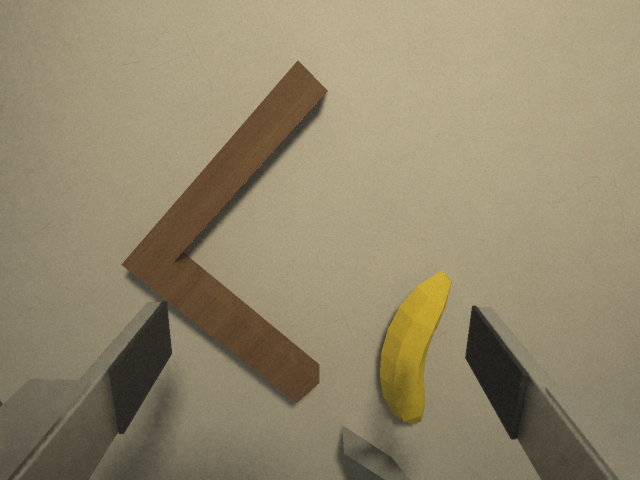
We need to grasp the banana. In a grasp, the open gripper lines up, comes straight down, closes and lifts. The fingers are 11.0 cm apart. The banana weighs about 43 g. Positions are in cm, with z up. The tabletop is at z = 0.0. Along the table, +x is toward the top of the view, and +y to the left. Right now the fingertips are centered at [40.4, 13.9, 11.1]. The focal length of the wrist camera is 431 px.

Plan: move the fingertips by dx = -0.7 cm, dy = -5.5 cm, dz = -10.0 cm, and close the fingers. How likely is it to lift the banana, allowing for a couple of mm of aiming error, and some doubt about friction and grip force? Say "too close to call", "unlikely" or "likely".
unlikely

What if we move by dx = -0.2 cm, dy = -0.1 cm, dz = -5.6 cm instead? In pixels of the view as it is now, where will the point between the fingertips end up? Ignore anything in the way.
[321, 276]

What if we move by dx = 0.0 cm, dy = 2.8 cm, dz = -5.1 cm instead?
[262, 276]

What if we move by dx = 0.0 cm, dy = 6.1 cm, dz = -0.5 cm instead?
[158, 322]

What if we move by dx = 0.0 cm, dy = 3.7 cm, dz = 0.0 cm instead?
[218, 329]
